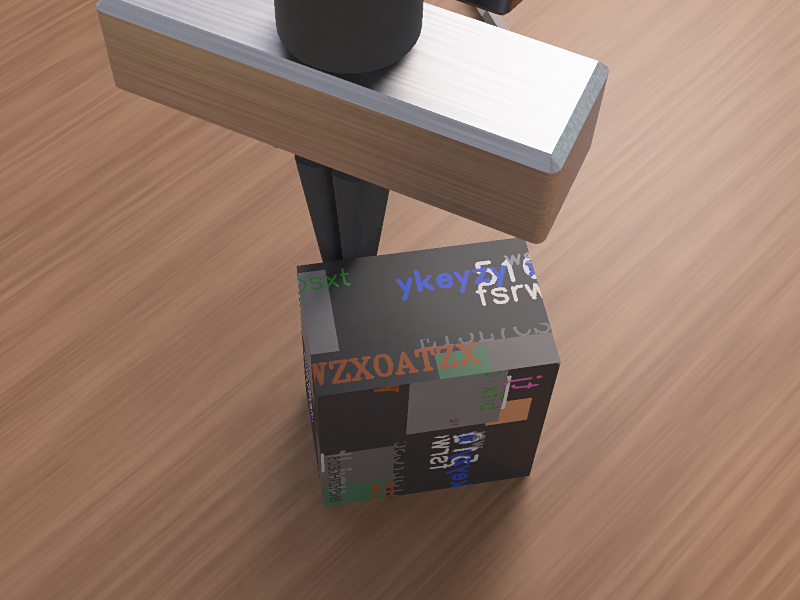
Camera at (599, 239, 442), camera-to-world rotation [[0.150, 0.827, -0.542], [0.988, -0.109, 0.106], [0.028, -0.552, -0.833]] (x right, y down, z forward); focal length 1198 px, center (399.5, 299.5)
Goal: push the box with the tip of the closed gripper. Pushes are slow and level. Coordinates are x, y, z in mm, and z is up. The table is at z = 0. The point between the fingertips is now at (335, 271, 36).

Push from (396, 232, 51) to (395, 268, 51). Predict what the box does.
It slides, and turns counterclockwise by about 10° (seen from above).
